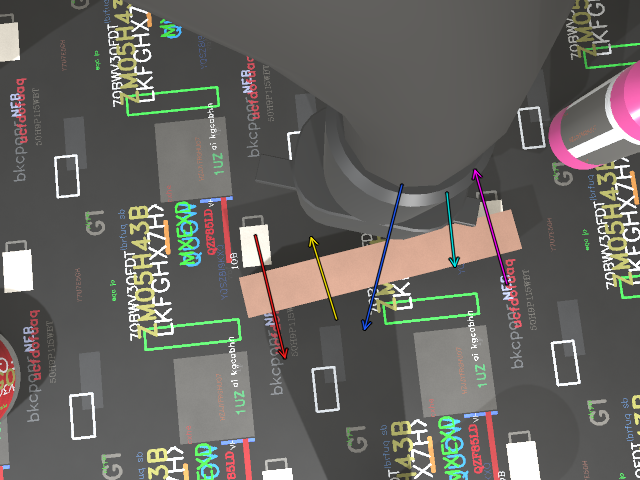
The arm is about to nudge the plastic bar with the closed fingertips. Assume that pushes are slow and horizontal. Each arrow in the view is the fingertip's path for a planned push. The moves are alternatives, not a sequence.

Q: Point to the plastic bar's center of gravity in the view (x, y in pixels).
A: (377, 263)

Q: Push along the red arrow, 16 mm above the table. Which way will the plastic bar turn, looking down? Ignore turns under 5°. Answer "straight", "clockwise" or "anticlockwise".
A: anticlockwise

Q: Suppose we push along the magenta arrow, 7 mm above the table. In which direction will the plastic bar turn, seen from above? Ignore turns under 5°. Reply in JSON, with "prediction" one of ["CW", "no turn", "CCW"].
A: {"prediction": "CCW"}
